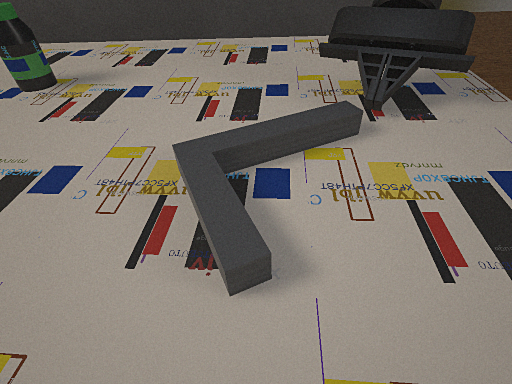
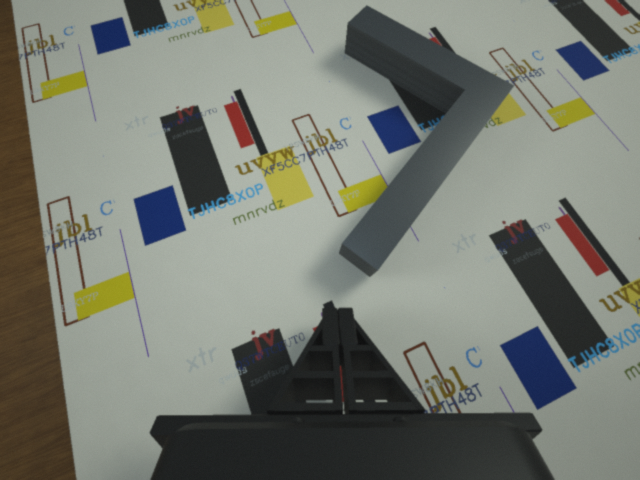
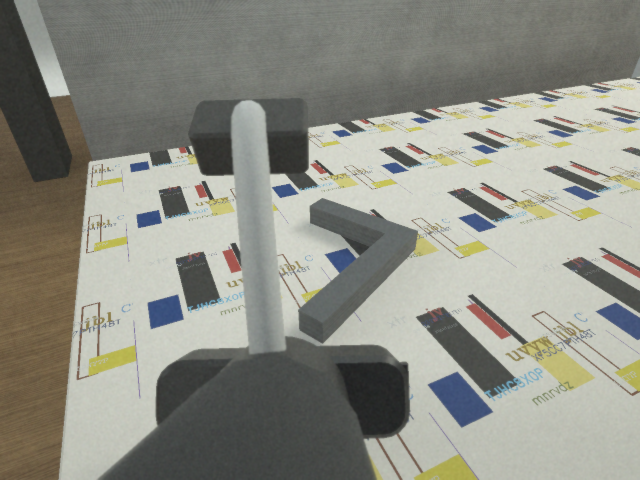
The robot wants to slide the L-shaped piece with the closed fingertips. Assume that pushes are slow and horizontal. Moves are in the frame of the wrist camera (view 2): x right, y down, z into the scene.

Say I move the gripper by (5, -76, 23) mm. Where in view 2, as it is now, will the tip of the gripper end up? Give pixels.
(342, 181)

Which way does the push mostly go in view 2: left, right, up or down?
up

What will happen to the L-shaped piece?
It slides, and turns clockwise by about 10° (seen from above).
